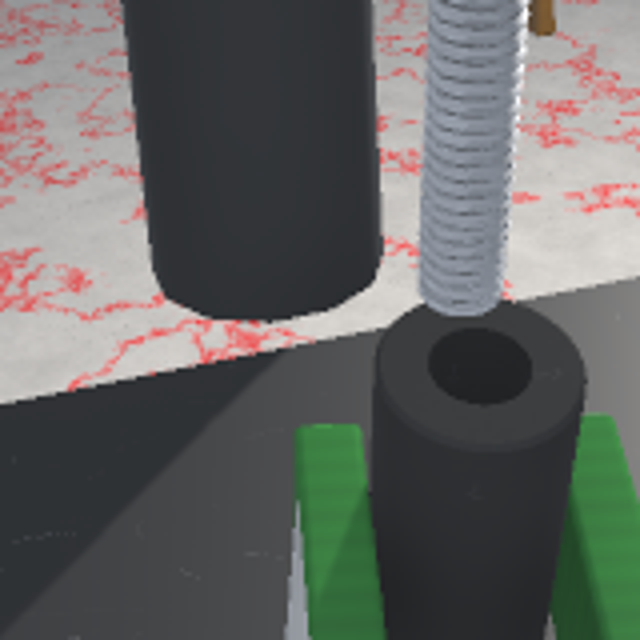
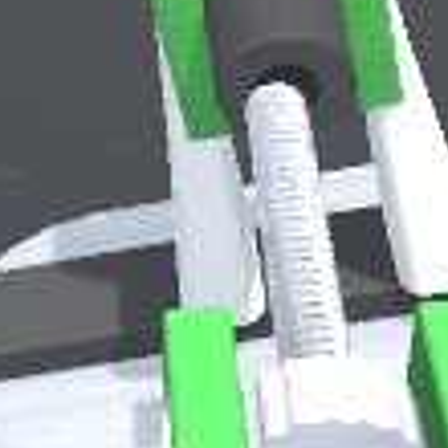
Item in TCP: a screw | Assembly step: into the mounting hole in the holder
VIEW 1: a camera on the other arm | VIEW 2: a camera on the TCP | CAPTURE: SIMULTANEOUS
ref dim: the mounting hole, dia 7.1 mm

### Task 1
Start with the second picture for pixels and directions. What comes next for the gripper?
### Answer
Shift the screw 1 mm right and 3 mm farther from the camera. Then slide it straight in.

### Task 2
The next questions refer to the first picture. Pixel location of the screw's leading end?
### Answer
[460, 289]

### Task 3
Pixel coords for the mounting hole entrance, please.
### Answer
[479, 365]

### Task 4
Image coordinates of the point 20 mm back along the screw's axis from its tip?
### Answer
[475, 44]

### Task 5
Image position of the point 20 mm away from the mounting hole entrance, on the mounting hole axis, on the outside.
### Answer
[502, 138]

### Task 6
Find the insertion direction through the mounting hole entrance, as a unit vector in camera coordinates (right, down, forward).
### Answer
[0.05, 0.78, 0.62]

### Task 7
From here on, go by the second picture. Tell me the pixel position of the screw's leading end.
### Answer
[275, 105]

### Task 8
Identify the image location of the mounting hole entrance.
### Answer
[286, 90]

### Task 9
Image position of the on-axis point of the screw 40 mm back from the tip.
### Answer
[326, 437]

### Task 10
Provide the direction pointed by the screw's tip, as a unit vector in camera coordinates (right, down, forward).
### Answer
[0.03, -0.58, 0.81]

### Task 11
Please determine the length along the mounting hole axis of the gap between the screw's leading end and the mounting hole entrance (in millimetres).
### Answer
5 mm

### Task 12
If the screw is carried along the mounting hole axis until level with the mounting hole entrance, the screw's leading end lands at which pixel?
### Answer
[269, 74]

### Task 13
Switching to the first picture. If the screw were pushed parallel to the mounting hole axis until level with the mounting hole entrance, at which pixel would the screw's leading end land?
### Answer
[456, 338]

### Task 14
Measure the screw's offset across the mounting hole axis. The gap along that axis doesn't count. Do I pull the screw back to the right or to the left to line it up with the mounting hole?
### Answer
right

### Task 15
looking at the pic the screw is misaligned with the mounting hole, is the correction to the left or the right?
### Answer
to the right
